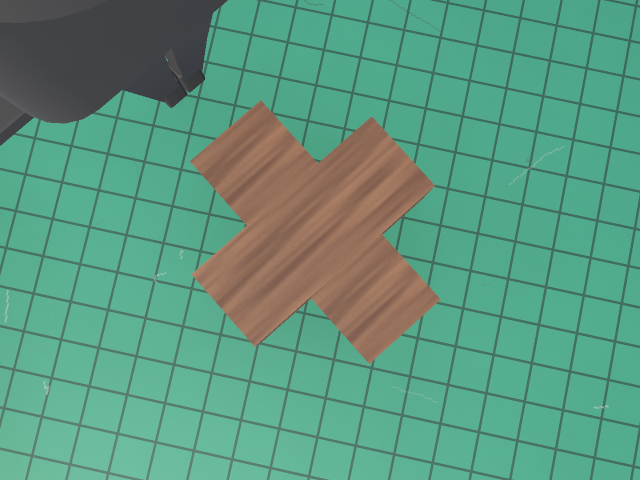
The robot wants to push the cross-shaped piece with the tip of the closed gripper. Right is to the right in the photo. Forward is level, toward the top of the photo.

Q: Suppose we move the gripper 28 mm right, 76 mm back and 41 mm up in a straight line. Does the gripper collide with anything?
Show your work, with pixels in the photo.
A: Path of the gripper's tip: [182, 86] to [244, 300]
Height above the table: 5 mm to 46 mm
After 31 mm, a finger hits the cross-shaped piece at [190, 162].
Answer: Yes
